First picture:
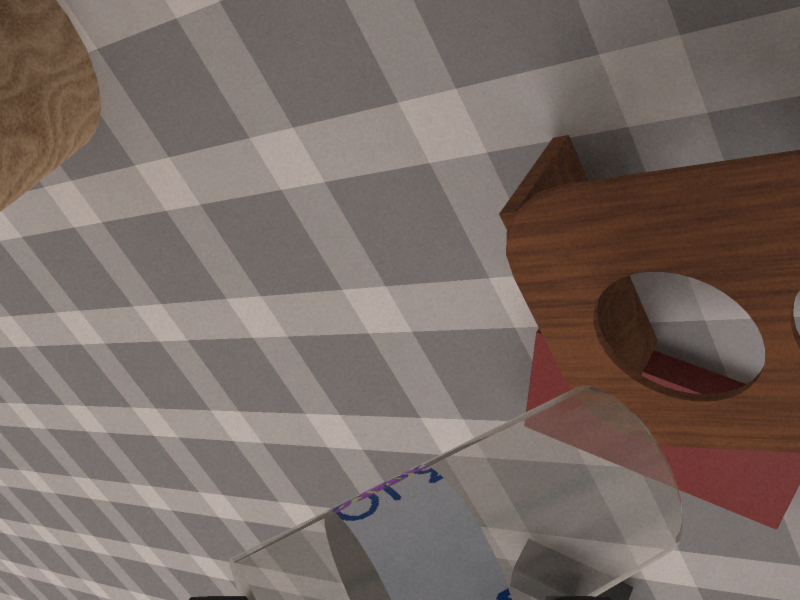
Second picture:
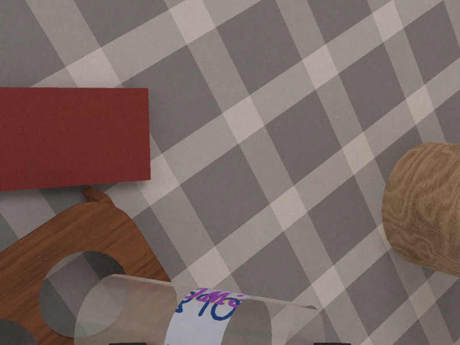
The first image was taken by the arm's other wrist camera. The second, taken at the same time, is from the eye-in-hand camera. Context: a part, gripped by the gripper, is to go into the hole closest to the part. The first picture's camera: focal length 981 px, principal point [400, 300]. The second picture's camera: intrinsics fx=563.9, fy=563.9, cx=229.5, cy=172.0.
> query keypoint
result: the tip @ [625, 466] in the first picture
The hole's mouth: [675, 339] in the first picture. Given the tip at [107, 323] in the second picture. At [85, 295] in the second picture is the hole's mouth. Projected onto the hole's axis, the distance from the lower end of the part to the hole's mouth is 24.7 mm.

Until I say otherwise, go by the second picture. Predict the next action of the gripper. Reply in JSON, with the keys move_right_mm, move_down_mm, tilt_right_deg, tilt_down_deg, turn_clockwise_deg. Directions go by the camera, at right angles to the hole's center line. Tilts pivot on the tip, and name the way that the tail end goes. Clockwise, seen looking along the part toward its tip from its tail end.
{"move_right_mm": 0.9, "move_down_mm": 0.2, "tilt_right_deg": -32, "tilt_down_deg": 1, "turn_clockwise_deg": 0}
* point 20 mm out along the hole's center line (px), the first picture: [630, 437]
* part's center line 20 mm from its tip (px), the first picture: [498, 534]
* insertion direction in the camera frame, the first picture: [0.48, -0.64, 0.61]
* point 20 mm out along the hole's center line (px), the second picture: [105, 317]
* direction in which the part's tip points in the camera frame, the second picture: [-0.87, -0.04, 0.49]
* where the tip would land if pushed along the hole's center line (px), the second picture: [82, 294]
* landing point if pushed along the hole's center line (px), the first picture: [681, 342]
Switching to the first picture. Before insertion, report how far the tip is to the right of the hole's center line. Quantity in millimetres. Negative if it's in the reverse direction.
0.9
